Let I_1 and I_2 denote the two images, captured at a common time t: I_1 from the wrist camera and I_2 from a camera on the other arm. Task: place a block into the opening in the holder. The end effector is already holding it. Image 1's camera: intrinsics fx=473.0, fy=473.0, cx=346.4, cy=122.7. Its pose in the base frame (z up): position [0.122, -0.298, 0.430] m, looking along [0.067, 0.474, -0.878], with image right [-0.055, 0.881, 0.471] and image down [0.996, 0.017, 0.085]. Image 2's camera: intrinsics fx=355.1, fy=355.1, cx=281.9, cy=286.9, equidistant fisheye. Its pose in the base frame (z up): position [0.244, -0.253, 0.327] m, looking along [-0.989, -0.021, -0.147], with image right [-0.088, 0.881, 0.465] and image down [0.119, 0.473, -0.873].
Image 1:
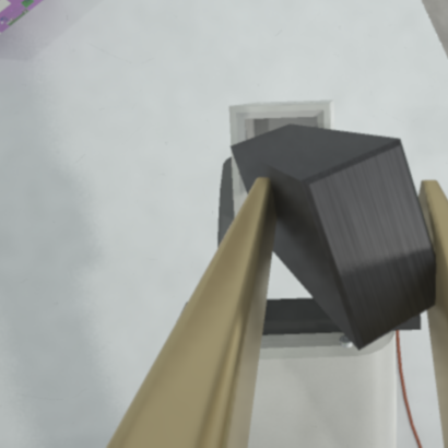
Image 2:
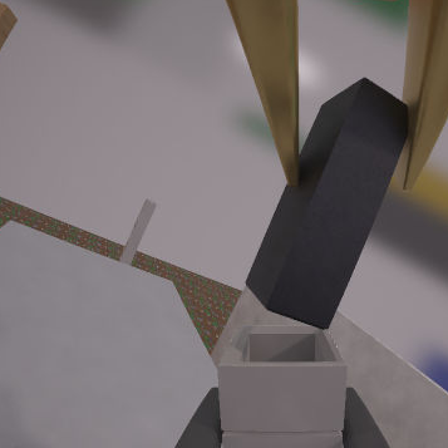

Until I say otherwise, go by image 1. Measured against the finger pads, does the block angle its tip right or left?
Left
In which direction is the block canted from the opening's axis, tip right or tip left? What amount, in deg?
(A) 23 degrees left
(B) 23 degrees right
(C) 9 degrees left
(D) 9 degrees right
A
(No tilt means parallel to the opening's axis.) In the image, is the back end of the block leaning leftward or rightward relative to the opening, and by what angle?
Rightward, 23°
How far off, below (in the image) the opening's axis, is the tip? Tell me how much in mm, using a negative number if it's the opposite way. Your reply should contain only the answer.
0.8
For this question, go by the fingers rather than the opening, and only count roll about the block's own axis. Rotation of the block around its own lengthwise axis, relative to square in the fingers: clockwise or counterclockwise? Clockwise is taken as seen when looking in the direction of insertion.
Counterclockwise
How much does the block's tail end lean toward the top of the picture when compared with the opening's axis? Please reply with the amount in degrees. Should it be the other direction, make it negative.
1
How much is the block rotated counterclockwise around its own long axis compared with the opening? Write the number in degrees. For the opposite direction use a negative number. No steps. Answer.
17
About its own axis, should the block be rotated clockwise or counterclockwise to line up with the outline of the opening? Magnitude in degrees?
Clockwise, 17 degrees
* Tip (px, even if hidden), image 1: (276, 182)
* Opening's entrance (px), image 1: (282, 173)
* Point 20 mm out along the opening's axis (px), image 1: (272, 186)
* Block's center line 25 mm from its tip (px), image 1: (304, 199)
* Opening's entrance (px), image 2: (282, 341)
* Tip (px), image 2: (281, 306)
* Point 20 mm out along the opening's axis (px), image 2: (282, 270)
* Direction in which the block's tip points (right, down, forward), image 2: [-0.39, 0.92, 0.10]
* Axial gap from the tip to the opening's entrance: 10.2 mm
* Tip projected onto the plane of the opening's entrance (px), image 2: (281, 341)
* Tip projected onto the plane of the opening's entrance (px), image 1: (281, 175)
